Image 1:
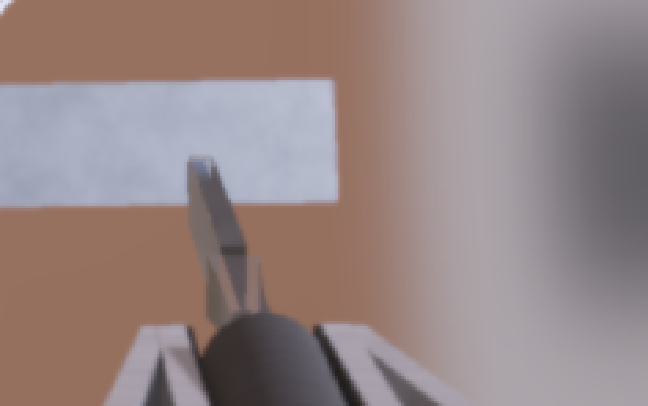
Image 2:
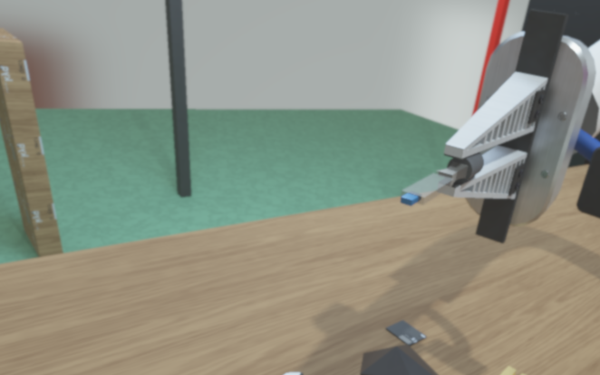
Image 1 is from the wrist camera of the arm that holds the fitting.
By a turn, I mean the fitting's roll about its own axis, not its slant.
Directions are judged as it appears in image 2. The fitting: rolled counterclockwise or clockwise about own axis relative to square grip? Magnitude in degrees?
Counterclockwise, 0.2 degrees
